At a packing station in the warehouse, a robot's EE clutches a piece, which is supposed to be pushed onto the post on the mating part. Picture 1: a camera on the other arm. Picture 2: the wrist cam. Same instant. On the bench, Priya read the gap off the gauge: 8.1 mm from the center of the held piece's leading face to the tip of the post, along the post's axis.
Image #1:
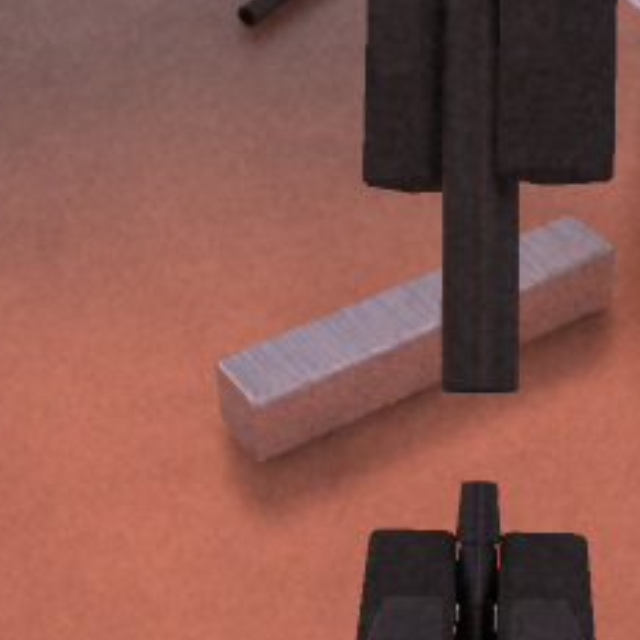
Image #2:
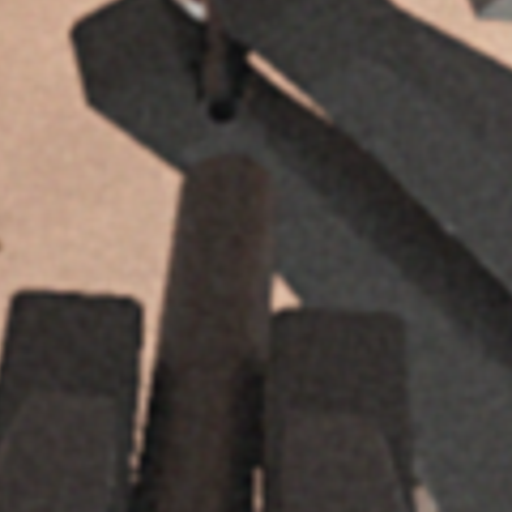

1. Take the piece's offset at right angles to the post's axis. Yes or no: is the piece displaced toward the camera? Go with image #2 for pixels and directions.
No
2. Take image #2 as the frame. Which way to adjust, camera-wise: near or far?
Near.
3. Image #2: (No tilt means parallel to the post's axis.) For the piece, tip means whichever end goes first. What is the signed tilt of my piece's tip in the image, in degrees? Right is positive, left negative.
2°
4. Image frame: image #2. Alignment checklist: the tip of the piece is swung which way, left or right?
right
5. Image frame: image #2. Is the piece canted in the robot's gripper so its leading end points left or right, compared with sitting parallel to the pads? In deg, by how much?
Right, 2 degrees
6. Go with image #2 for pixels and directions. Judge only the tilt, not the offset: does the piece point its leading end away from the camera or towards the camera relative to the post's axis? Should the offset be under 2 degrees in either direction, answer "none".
none
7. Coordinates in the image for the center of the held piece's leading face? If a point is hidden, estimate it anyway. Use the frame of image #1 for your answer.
(479, 392)
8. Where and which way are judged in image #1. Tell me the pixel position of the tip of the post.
(479, 482)
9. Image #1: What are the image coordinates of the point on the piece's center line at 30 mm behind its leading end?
(480, 62)
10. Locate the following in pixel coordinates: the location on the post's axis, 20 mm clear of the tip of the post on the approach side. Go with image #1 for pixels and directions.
(484, 261)
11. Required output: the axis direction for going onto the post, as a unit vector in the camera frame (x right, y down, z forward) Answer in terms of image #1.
[-0.02, 1.00, -0.06]
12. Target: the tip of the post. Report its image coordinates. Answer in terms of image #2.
(221, 112)
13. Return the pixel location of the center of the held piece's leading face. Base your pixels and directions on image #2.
(229, 195)
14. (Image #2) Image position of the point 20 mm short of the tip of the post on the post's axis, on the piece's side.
(210, 280)
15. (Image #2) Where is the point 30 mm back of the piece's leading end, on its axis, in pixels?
(195, 487)
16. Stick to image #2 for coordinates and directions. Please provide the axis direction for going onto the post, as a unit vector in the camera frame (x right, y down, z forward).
[0.05, -0.42, 0.91]
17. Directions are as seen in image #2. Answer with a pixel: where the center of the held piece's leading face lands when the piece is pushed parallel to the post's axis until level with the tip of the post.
(233, 131)
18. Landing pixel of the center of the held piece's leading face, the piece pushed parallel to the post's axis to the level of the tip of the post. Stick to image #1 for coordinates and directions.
(477, 483)
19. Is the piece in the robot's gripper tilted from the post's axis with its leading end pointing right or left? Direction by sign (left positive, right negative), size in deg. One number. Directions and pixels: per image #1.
-1
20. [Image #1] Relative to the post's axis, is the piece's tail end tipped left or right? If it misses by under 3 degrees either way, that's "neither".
neither
